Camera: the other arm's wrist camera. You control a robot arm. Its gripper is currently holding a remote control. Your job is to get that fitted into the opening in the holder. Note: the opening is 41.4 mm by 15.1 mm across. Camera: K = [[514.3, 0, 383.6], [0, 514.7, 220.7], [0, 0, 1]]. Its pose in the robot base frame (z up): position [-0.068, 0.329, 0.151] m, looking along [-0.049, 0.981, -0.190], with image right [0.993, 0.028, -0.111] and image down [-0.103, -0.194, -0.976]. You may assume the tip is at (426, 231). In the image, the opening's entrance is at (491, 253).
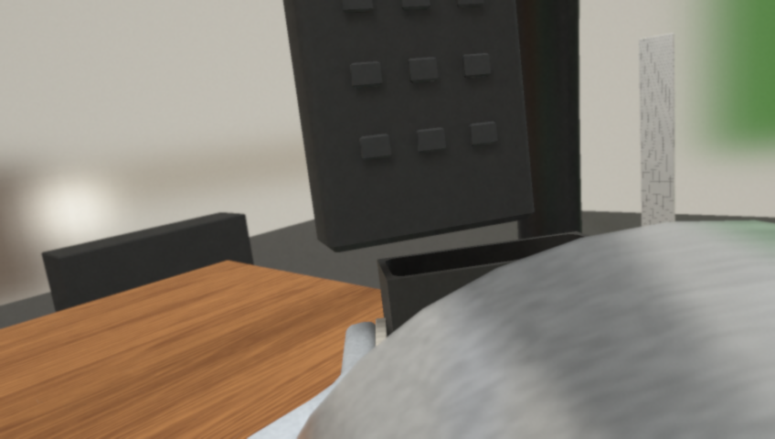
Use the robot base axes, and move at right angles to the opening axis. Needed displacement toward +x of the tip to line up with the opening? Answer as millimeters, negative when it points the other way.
12.4
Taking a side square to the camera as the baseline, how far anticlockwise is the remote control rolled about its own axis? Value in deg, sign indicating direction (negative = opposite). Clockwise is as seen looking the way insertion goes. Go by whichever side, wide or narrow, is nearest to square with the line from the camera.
21
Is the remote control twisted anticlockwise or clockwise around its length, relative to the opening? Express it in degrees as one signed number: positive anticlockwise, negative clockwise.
10
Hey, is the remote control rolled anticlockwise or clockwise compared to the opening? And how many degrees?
10° anticlockwise
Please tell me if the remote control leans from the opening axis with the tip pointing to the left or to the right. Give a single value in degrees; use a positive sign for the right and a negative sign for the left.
1
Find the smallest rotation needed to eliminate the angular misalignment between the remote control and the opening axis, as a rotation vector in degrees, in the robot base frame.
[1, 1, 0]
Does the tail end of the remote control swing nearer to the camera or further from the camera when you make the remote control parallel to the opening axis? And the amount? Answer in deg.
1° nearer
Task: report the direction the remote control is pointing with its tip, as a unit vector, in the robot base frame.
[0.02, -0.06, -1.00]
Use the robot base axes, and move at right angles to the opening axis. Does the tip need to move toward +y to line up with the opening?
yes
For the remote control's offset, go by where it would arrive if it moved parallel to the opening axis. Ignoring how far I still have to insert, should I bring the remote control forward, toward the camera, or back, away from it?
I should bring it back.
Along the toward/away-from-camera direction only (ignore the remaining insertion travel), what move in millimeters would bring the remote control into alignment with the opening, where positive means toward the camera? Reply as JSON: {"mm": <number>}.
{"mm": -3.2}
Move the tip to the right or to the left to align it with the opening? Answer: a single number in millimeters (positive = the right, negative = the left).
12.2
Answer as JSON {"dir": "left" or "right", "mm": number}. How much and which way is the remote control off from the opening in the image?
{"dir": "left", "mm": 12.2}
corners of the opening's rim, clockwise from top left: (383, 259), (573, 233), (612, 246), (393, 277)
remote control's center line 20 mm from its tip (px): (414, 126)
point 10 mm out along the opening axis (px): (487, 203)
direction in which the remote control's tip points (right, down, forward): [0.13, 0.98, 0.13]
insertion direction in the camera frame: [0.12, 0.98, 0.15]
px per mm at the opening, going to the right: 5.2
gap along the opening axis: 6.1 mm
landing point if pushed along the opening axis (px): (429, 262)
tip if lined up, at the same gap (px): (489, 222)
